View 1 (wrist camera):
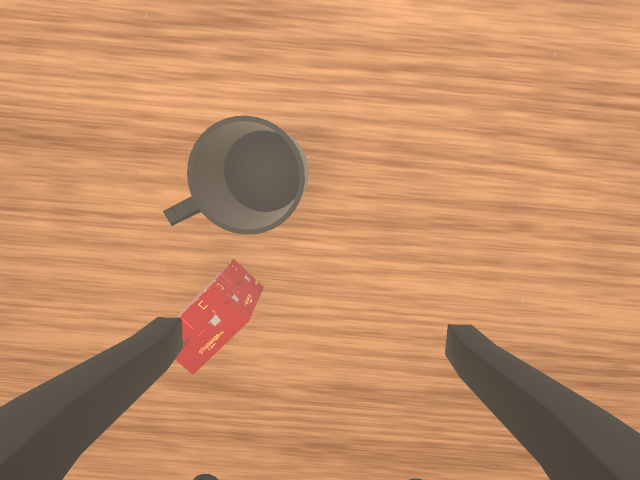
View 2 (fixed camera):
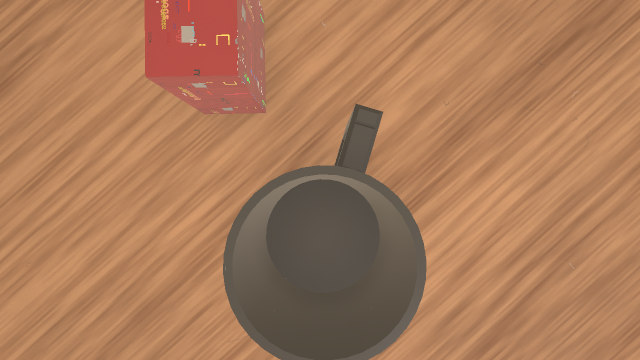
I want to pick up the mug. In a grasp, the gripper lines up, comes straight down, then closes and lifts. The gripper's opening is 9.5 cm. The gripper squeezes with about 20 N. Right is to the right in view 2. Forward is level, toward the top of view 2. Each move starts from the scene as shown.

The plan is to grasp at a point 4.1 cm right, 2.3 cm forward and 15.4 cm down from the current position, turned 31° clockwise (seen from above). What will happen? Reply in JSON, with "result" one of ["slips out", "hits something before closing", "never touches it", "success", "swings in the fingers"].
{"result": "hits something before closing"}

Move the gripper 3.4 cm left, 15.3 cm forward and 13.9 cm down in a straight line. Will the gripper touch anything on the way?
No.

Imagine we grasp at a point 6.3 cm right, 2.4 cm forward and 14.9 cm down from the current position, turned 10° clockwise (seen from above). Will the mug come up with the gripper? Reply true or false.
true

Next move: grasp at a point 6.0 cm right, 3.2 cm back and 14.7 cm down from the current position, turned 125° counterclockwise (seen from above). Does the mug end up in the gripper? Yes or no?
No

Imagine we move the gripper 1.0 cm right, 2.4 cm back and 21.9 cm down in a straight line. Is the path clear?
No.

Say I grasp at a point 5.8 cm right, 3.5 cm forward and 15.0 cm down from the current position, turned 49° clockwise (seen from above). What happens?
It's held firmly, and lifts cleanly.

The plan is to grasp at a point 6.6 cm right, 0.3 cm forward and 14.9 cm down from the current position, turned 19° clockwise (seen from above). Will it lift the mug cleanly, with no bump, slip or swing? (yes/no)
yes

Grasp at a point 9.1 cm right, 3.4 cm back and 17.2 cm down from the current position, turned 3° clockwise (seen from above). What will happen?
A finger catches its edge, and pushes it aside.

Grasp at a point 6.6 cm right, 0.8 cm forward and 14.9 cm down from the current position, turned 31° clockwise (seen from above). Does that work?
Yes.

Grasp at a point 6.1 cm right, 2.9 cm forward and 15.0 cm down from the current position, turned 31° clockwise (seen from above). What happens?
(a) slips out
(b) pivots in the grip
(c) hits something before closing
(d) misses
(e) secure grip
e
